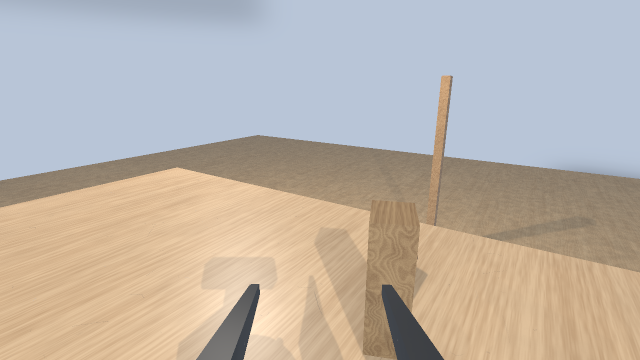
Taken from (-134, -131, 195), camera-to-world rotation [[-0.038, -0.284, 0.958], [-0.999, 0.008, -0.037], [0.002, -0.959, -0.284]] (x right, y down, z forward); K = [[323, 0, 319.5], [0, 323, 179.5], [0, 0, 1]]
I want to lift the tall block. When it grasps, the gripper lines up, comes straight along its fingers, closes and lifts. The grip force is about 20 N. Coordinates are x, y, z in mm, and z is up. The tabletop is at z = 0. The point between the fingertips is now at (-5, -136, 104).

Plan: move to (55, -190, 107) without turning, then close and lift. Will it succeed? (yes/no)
no

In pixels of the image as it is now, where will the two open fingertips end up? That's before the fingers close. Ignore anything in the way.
(355, 227) and (443, 227)

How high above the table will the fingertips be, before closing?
107 mm
